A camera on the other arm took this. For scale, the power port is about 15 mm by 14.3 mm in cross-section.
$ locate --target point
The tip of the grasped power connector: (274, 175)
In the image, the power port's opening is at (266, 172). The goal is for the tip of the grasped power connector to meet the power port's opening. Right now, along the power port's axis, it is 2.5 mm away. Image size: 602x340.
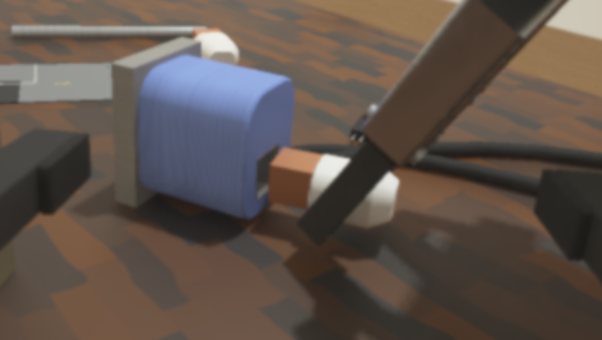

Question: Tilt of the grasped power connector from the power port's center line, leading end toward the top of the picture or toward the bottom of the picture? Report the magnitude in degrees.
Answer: down, 4°

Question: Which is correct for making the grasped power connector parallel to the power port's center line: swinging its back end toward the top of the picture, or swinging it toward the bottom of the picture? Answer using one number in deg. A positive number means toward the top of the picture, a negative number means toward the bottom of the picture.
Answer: -4

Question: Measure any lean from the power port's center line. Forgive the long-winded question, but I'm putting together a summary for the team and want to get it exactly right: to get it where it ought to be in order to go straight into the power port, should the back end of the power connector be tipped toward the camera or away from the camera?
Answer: Toward

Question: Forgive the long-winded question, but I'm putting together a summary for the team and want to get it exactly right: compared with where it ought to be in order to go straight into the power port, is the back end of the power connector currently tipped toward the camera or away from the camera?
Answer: Away
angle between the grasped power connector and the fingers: 61°
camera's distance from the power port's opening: 21.0 cm
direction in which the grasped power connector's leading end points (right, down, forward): [-0.95, -0.20, 0.24]
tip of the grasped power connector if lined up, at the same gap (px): (274, 174)
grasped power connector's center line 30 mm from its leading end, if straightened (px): (363, 200)
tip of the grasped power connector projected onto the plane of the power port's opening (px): (267, 173)
